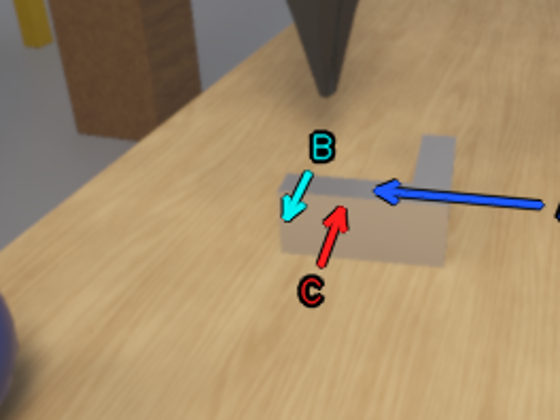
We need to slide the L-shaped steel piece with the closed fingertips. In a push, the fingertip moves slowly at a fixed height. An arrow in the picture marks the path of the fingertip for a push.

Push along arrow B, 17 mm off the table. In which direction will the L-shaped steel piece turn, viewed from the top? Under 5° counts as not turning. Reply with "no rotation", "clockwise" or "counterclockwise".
counterclockwise

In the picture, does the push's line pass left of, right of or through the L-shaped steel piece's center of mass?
Left of it

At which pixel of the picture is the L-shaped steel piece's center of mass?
(395, 206)

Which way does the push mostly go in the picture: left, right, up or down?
down

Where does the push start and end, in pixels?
From (308, 173) to (286, 217)
